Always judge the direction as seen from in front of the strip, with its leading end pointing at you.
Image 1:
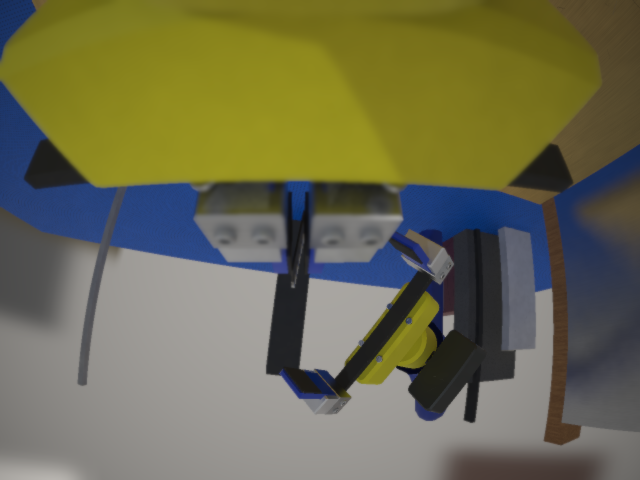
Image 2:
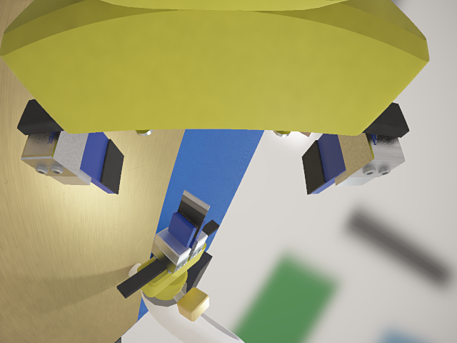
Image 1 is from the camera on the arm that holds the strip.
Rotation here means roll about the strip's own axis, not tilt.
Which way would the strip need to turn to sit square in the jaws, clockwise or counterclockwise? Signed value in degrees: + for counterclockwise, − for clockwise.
-11
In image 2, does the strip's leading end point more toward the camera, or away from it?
toward
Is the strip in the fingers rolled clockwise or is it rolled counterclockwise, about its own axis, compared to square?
counterclockwise
